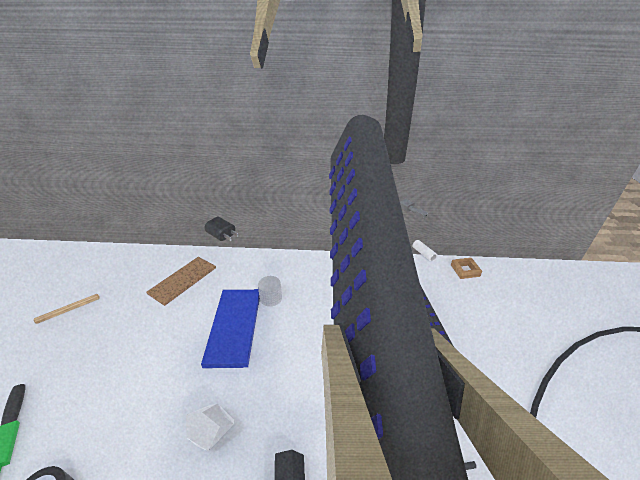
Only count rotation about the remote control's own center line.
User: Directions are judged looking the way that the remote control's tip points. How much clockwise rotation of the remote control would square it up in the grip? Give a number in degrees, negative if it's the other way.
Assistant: -17
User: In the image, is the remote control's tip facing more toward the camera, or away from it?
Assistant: Away
